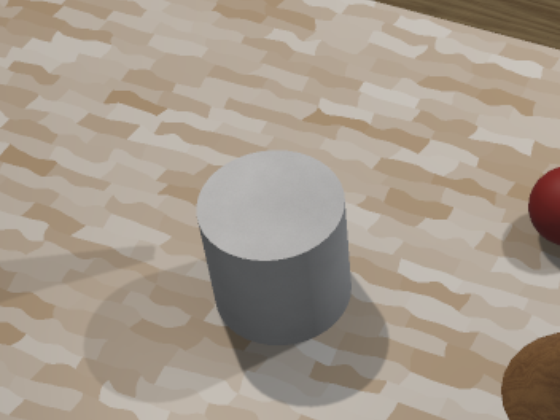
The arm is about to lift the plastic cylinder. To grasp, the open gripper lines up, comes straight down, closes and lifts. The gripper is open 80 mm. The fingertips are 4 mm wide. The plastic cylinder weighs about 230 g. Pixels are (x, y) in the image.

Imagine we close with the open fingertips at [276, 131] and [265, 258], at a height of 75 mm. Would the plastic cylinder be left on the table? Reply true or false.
true
